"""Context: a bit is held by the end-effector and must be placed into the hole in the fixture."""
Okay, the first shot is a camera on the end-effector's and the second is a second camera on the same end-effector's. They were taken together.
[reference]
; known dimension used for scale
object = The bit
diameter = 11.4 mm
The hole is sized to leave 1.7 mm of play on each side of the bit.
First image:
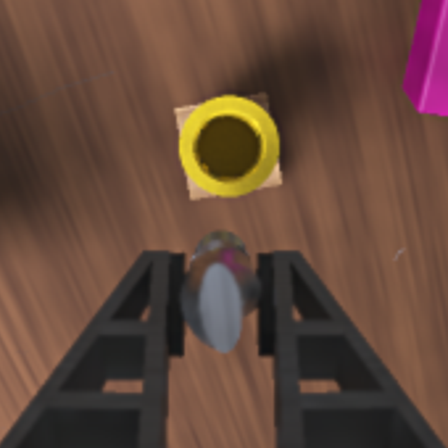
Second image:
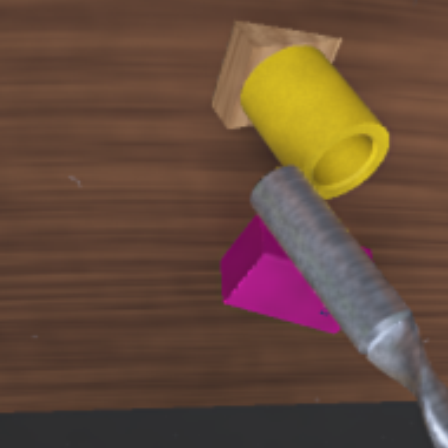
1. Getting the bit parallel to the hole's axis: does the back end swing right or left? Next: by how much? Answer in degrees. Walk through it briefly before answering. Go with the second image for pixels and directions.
Leading end at [273, 184]
50 mm back along its center line: [429, 389]
If it were straight, that would be at [421, 392]
The difference has a component of 7.6 px right
At about 5.99 px/mm, that's 7.6 / 5.99 = 1.3 mm
Its back end leans asin(1.3 / 50) = 1° that way, so its leading end points left
So: Left, 1°
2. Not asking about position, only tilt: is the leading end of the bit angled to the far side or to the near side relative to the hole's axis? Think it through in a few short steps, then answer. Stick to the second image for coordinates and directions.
Leading end at [273, 184]
50 mm back along its center line: [429, 389]
If it were straight, that would be at [421, 392]
The difference has a component of 2.7 px to the far side
At about 1.65 px/mm, that's 2.7 / 1.65 = 1.6 mm
Its back end leans asin(1.6 / 50) = 2° that way, so its leading end points to the near side
So: Near side
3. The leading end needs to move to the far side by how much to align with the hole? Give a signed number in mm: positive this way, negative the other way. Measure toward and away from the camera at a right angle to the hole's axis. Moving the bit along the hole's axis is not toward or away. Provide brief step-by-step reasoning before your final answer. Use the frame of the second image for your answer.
Leading end at [273, 184], hole at [345, 162]
Gap along the axis ≈ 6.4 mm
Pushed straight in, it lands at [258, 161]
Its miss has a component of 52.0 px to the near side
Scale that way ≈ 2.69 px/mm
Offset = 52.0 / 2.69 = 19.3 mm
So: 19.3
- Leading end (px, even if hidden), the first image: [221, 256]
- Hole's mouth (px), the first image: [229, 146]
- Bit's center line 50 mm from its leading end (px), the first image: [221, 279]
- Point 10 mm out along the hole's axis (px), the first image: [229, 146]
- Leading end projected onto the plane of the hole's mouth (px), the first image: [221, 253]
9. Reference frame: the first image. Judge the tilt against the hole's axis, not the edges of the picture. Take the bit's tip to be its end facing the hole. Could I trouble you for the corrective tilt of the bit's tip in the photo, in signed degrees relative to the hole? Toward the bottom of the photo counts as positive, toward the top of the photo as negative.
-2°
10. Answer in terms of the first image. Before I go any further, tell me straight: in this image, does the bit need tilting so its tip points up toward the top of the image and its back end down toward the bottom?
Yes
